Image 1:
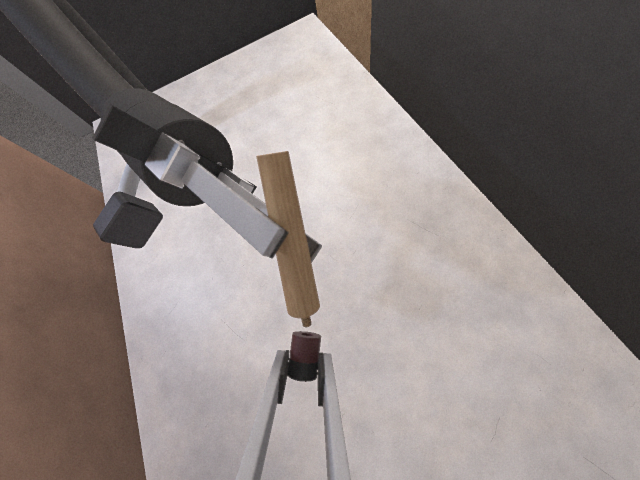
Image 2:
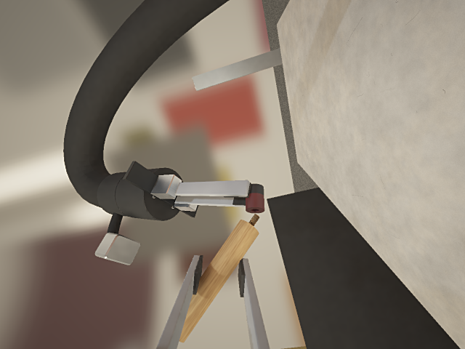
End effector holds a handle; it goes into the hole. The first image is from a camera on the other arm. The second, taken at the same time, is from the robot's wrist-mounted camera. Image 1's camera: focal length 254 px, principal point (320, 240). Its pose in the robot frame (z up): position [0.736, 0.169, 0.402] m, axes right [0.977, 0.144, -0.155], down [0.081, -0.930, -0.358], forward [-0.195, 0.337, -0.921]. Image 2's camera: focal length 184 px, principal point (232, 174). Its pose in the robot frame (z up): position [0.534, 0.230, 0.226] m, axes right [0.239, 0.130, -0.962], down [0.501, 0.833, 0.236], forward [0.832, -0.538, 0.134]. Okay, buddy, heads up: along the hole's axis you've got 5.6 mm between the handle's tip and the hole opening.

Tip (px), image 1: (307, 324)
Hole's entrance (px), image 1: (306, 334)
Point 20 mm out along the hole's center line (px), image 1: (310, 301)
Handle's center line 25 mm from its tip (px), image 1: (300, 290)
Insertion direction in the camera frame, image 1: [-0.11, 0.98, -0.16]
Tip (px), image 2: (257, 215)
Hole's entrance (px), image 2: (255, 210)
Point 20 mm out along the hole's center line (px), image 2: (255, 231)
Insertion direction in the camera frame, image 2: [0.05, -0.86, 0.50]
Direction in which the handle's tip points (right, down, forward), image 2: [0.60, -0.69, 0.42]
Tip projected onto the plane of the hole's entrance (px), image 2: (257, 210)
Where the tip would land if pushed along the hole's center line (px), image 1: (306, 333)
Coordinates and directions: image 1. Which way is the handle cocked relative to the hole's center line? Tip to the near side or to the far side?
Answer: Far side
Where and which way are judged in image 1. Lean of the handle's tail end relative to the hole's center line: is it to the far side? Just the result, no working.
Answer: No
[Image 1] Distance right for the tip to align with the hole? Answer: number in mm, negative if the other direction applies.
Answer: 0.6
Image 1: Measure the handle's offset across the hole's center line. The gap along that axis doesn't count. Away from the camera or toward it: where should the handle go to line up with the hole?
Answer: Toward it
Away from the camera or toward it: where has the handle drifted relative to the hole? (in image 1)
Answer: Away from it
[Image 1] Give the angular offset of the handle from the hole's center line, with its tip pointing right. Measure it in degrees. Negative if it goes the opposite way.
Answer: 15
